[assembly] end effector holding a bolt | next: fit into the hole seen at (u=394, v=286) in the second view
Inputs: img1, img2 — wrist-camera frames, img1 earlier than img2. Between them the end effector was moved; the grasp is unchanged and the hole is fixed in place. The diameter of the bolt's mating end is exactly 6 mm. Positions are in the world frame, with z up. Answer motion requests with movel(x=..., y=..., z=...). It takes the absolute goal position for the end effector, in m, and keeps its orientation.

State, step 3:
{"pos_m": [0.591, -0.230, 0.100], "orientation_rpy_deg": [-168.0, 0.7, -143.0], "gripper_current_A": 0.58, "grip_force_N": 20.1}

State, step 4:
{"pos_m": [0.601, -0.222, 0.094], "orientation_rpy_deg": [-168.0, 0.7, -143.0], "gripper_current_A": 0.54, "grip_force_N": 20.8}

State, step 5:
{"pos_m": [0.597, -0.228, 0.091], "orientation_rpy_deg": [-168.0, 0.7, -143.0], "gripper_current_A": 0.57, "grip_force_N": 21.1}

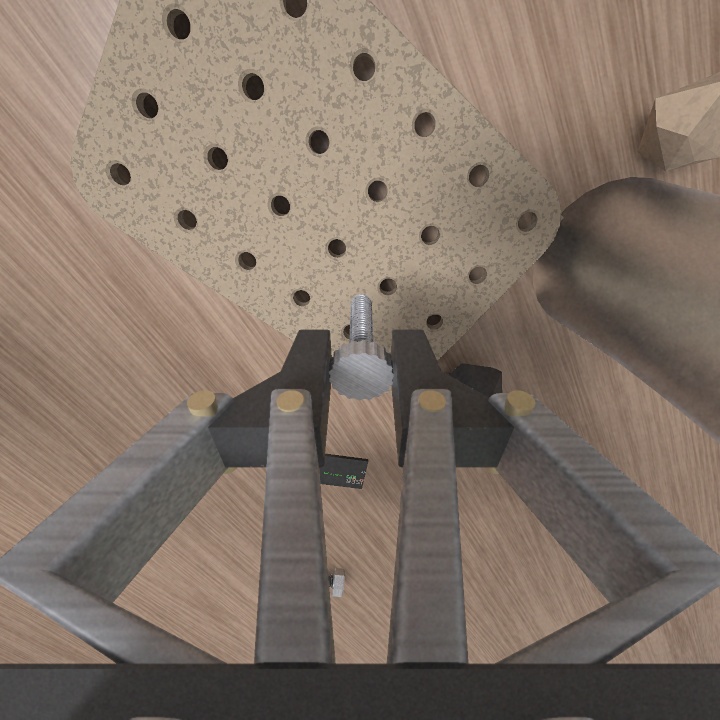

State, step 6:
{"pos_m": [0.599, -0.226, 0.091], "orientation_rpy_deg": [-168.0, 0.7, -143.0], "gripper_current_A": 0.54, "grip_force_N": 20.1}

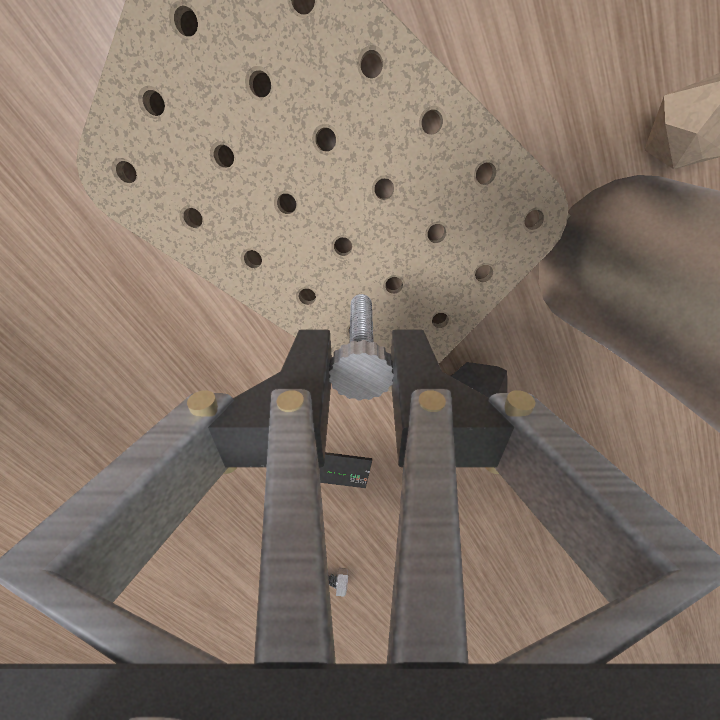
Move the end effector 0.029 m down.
movel(x=0.599, y=-0.226, z=0.062)
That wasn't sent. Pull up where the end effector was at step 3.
[0.591, -0.230, 0.100]
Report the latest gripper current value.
0.54 A
